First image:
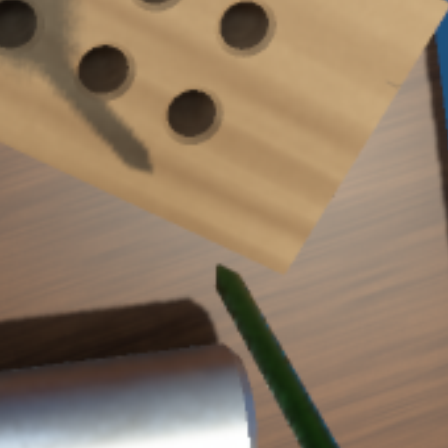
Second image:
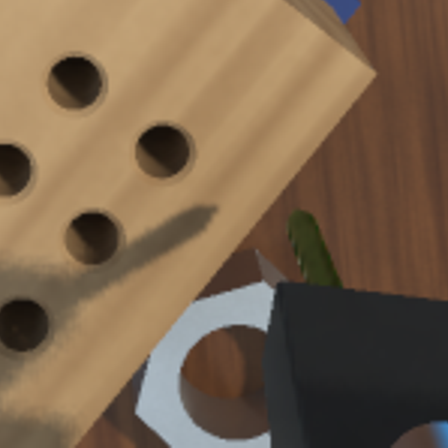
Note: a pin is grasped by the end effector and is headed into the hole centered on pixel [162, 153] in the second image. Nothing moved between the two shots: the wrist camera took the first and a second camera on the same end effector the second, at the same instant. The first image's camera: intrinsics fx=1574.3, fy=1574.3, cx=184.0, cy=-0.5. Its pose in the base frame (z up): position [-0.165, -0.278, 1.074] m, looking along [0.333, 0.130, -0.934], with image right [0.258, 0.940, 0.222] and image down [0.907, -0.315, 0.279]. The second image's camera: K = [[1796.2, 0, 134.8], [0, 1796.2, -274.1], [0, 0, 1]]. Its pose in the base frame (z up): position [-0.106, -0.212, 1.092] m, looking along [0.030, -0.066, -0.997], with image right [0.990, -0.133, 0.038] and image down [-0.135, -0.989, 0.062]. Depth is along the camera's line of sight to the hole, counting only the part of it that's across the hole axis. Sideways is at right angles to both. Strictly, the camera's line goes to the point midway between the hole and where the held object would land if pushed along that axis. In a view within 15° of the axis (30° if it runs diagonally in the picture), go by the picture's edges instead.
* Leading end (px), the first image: (218, 265)
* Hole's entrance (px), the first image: (192, 115)
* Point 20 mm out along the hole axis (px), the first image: (246, 197)
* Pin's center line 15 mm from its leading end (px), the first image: (262, 344)
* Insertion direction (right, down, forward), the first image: [-0.22, -0.28, 0.93]
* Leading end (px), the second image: (295, 210)
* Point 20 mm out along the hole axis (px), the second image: (176, 230)
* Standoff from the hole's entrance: 11.1 mm
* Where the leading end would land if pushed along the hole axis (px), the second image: (279, 169)
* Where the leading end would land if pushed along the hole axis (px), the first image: (191, 216)

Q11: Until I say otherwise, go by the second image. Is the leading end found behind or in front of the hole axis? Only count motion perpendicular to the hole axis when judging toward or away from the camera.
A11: Behind

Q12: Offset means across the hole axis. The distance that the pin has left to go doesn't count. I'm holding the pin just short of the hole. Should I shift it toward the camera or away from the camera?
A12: I should shift it toward the camera.
